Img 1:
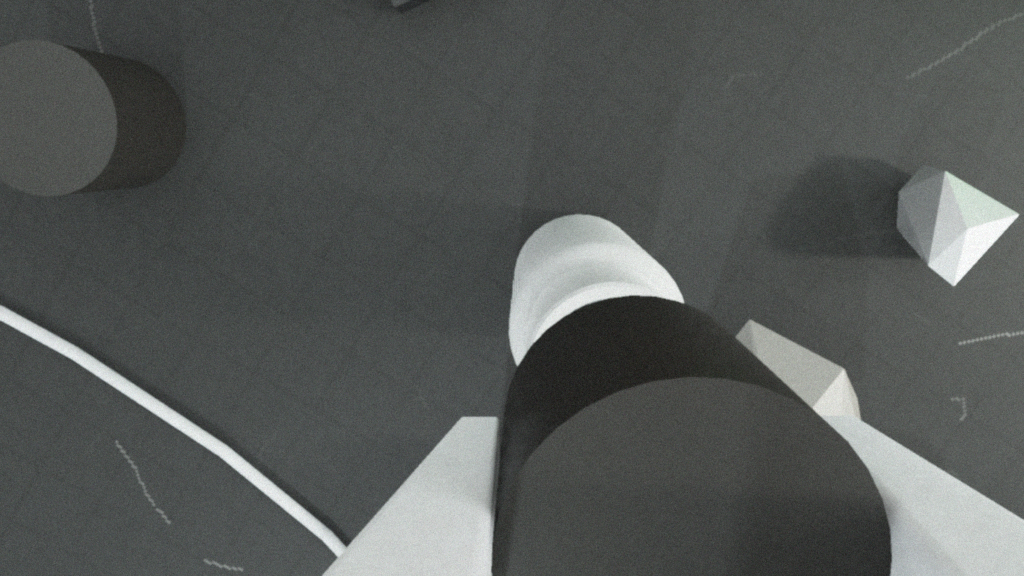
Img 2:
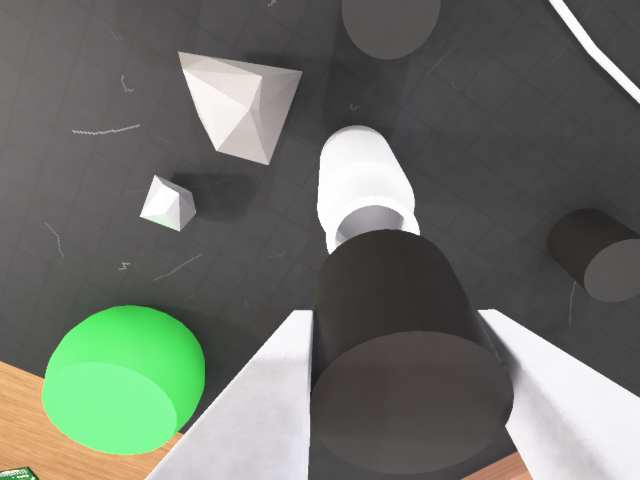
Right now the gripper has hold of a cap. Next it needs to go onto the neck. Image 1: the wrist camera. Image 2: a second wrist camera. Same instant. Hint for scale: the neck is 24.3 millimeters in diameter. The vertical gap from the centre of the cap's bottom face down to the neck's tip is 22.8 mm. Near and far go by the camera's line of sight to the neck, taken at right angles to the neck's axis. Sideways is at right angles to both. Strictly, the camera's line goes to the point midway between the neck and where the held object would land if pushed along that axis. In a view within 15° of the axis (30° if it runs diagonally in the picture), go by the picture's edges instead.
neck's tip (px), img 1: (612,368)
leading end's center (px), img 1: (634,422)
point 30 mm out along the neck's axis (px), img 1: (643,450)
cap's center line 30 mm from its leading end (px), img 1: (688,563)
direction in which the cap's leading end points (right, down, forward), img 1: [0.02, -0.18, 0.98]
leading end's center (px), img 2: (383,290)
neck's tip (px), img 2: (373,240)
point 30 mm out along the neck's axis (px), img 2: (388,309)
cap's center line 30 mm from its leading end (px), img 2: (409,406)
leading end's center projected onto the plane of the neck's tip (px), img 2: (373,241)
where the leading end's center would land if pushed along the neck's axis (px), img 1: (612,365)
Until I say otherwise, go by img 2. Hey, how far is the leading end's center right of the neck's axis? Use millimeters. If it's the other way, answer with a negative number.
-0.1
